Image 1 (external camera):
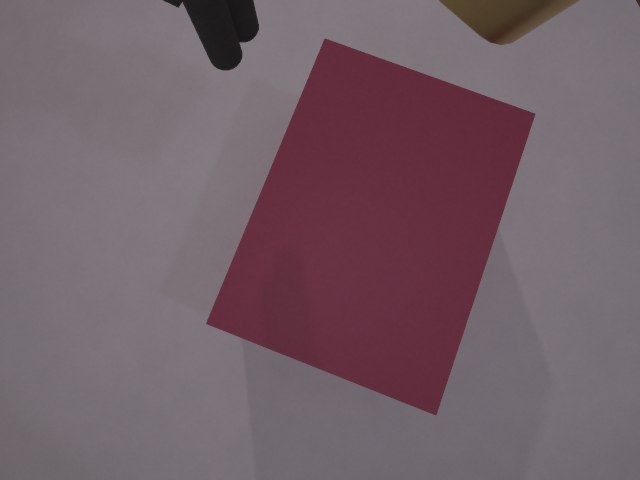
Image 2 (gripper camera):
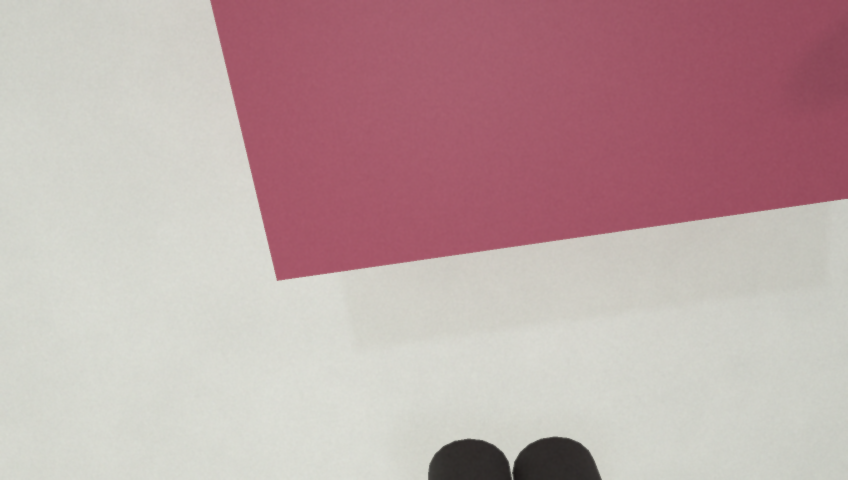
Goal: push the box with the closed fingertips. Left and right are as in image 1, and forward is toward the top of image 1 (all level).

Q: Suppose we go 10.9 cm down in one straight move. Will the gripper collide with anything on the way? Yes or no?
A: No
